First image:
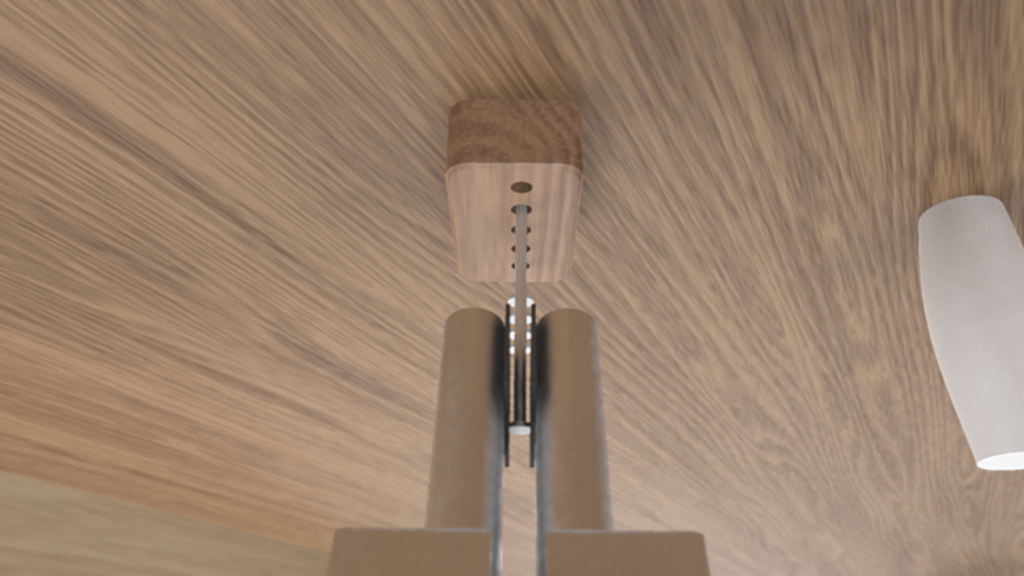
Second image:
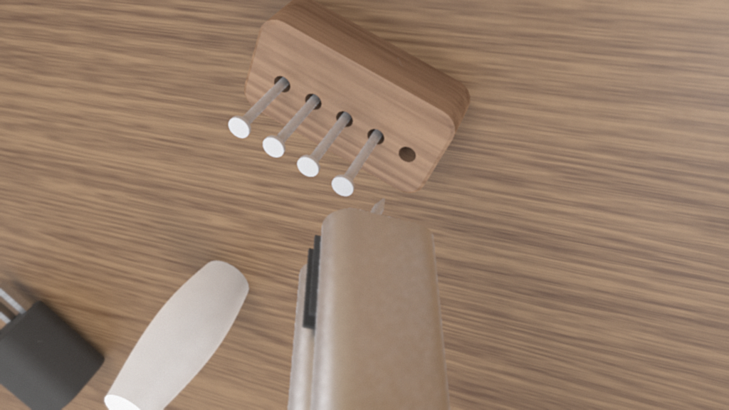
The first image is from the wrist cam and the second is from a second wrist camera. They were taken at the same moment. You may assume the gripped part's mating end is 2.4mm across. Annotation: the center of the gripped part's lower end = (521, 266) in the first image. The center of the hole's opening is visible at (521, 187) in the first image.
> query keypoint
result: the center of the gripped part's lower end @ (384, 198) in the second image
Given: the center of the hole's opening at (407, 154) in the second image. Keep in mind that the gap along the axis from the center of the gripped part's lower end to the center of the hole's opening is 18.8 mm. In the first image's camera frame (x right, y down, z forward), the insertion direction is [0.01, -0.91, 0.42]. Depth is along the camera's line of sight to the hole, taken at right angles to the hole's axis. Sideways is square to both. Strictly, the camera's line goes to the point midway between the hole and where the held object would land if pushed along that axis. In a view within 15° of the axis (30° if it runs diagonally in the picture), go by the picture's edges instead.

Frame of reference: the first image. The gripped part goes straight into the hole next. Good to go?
Yes. It's lined up and straight, so slide it straight in.

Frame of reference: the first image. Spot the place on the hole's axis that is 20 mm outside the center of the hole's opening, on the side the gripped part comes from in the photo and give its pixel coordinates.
(520, 273)

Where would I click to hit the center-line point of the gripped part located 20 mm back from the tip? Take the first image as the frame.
(520, 360)

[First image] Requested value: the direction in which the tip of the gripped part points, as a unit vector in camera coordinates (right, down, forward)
[0.01, -0.91, 0.42]

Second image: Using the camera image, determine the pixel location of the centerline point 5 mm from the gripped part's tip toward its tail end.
(376, 211)

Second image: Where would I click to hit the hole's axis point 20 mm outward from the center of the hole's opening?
(380, 200)

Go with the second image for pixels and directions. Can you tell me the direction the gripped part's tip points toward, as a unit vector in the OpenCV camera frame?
[0.36, -0.59, 0.72]

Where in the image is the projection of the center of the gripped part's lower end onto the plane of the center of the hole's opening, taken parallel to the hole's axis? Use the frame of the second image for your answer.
(408, 155)

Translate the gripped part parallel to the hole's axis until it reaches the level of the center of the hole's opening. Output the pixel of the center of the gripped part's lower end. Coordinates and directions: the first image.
(521, 186)
